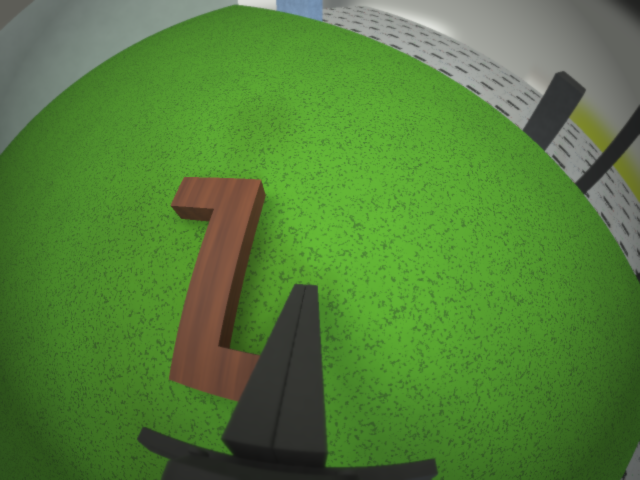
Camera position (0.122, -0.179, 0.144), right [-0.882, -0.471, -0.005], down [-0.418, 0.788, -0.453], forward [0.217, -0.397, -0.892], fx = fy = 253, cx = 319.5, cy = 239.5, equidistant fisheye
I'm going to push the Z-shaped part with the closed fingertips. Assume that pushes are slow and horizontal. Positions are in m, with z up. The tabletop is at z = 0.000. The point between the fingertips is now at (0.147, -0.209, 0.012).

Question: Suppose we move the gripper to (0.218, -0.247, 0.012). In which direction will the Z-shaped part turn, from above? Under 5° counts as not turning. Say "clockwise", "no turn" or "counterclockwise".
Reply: counterclockwise

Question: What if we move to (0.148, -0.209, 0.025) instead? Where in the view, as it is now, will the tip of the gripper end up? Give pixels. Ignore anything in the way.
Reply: (301, 279)

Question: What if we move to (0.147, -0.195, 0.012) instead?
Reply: (293, 309)

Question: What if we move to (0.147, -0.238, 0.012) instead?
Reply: (330, 246)

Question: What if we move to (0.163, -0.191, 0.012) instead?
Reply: (263, 300)

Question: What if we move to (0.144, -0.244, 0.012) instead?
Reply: (339, 238)
